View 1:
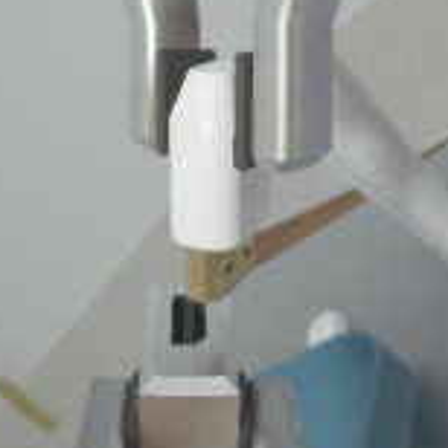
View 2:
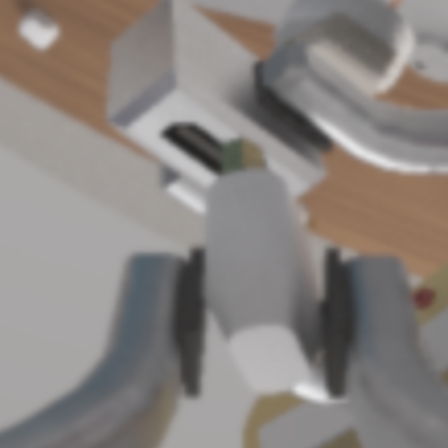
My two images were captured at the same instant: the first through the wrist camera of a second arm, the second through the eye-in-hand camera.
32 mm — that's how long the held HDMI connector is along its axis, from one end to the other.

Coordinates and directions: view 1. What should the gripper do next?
Swing the held HDMI connector's rear end 3 degrees nearer to the camera, pivoting on its tip. Turn it 28 degrees anticlockwise, as seen from its rear end. Move the held HDMI connector 5 mm to the left and 2 mm further from the camera. Then slide it straight in.
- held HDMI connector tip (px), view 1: (224, 283)
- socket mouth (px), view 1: (188, 318)
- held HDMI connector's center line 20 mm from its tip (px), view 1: (224, 154)
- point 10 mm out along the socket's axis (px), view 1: (188, 263)
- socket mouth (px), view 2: (209, 152)
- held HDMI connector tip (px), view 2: (254, 176)
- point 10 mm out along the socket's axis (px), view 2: (214, 199)
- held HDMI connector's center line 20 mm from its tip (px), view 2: (263, 281)
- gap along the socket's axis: 8 mm
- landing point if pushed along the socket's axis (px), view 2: (248, 140)
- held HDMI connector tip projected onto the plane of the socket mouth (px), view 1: (223, 327)
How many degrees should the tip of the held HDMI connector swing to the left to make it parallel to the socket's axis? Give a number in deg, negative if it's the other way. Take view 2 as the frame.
3
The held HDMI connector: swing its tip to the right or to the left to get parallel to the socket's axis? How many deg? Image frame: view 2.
3 degrees left
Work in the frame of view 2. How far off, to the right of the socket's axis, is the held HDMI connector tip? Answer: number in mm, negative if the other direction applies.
5
